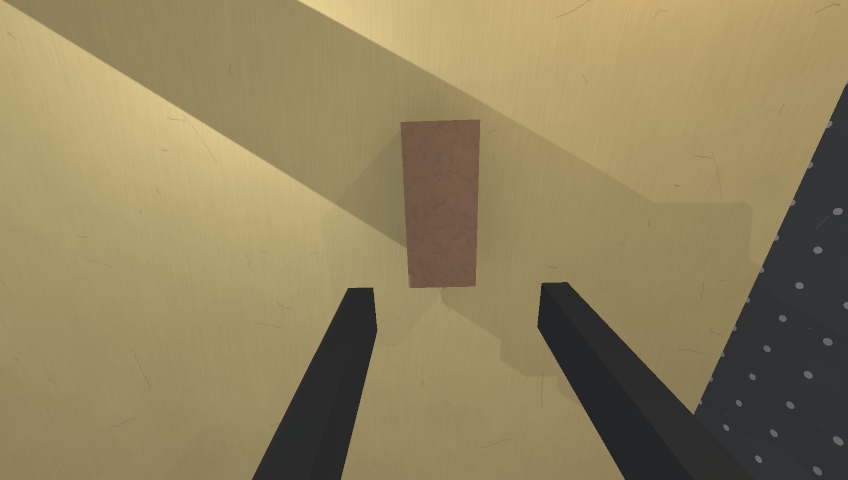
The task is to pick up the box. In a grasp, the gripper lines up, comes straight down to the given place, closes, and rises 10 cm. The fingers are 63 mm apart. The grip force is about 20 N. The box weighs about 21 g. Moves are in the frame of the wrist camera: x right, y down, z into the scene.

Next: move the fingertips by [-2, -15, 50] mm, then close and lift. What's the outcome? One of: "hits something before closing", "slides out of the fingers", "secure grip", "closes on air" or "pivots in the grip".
secure grip
